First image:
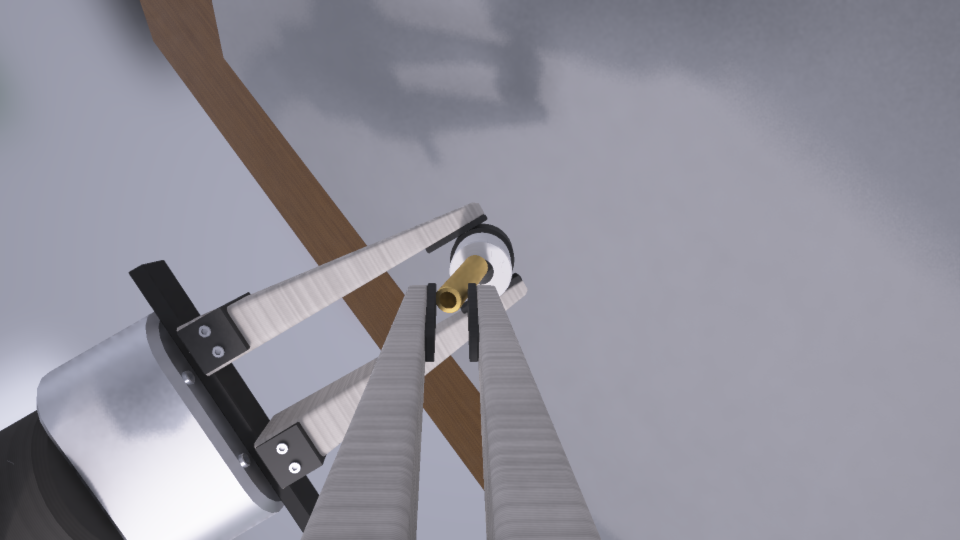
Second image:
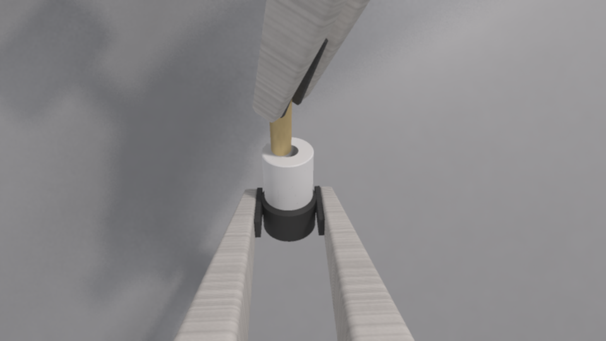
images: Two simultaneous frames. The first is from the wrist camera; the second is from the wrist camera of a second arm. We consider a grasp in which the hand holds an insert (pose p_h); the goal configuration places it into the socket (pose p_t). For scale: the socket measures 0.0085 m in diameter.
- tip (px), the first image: (475, 266)
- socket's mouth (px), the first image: (480, 271)
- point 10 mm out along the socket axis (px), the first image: (480, 277)
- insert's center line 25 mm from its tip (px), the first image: (452, 294)
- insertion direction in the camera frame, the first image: [0.02, -0.18, 0.98]
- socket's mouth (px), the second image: (287, 150)
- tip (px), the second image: (281, 148)
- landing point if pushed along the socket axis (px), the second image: (281, 151)
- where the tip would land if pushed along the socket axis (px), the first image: (476, 265)
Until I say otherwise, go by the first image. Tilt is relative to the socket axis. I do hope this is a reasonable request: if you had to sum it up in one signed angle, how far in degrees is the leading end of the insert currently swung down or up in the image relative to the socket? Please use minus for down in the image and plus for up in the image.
+9°
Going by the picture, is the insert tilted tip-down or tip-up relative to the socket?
tip-up
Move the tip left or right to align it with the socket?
right
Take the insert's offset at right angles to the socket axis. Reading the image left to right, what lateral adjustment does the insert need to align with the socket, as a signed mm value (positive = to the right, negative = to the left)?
+1.5 mm
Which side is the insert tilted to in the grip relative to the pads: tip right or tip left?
right
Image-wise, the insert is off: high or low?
High
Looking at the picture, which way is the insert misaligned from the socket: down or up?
Up
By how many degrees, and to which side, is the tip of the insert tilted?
14° to the right
